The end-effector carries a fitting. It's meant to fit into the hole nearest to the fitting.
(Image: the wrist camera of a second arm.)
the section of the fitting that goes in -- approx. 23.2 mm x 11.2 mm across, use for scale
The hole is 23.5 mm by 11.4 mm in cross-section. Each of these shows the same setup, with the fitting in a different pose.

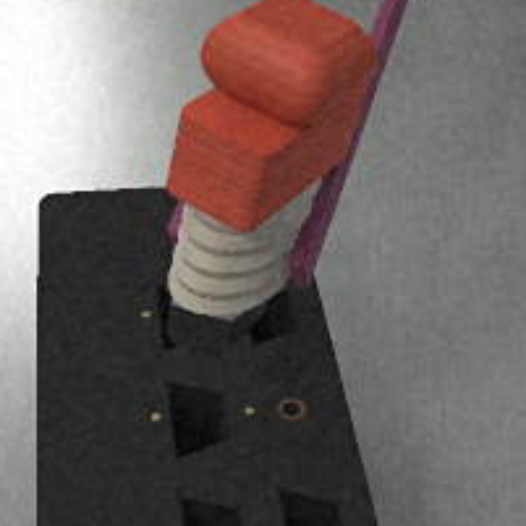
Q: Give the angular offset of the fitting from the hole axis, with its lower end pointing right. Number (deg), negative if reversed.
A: -9.6
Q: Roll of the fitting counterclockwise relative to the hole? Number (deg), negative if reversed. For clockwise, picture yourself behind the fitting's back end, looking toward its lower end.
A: -39.6
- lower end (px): [216, 333]
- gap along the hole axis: 24.2 mm

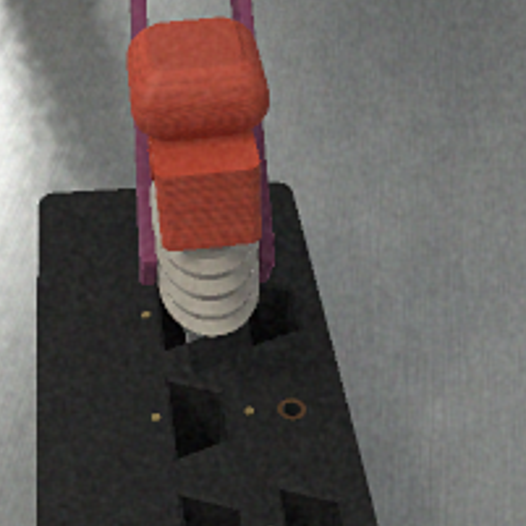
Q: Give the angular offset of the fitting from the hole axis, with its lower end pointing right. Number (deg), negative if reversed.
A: +3.9
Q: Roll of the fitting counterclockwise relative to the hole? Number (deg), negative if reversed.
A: 0.0
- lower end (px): [212, 342]
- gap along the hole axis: 15.8 mm

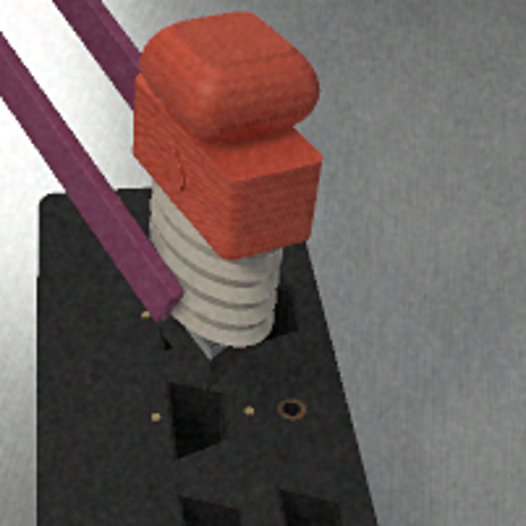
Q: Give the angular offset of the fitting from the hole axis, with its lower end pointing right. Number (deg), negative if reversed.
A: -2.7
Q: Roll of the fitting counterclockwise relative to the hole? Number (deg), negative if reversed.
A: +22.5
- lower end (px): [203, 357]
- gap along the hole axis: 21.6 mm

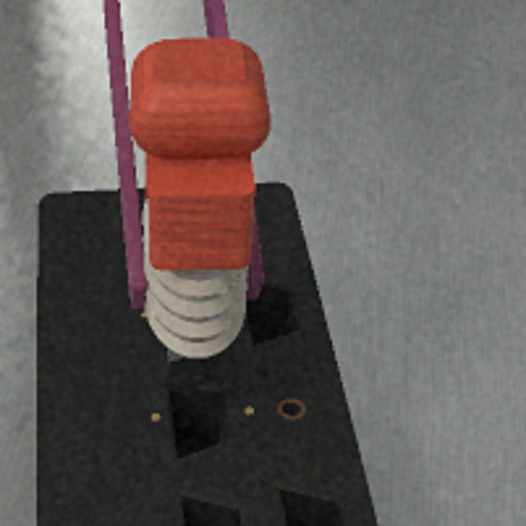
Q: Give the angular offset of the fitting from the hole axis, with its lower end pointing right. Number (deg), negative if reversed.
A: 0.0
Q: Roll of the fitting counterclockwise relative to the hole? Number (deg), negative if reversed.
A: -3.0
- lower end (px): [194, 362]
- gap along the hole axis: 13.6 mm

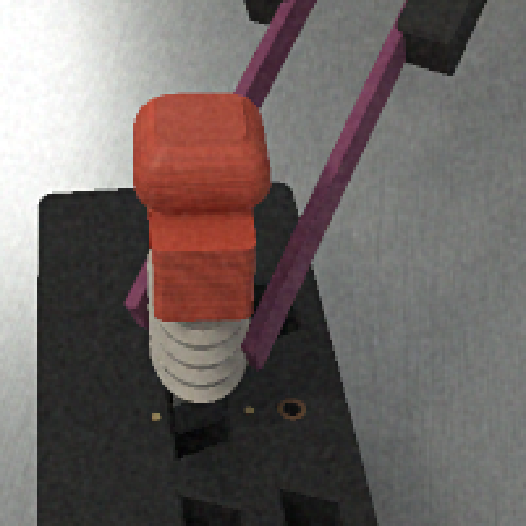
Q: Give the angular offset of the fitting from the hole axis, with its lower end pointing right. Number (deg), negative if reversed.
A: +0.6
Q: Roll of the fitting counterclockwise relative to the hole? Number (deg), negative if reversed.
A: -2.9
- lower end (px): [198, 403]
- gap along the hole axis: 3.6 mm

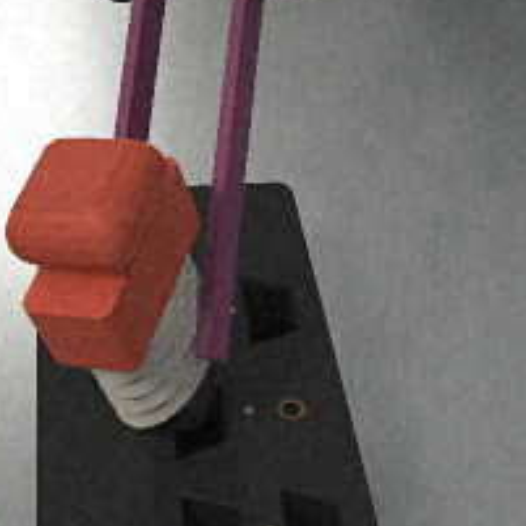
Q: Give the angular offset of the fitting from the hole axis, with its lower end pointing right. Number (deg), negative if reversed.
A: +16.1
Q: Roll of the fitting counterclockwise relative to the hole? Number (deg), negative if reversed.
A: -25.8
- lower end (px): [188, 404]
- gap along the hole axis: 3.7 mm

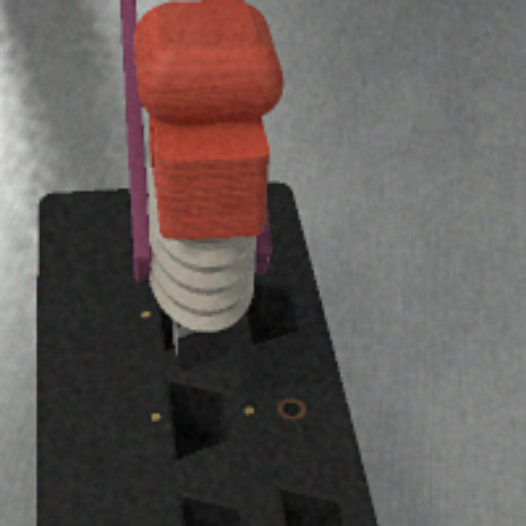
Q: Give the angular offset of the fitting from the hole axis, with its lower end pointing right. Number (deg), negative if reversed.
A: 0.0
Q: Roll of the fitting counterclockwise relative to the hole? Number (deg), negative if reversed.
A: 0.0
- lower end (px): [200, 339]
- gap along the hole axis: 22.3 mm
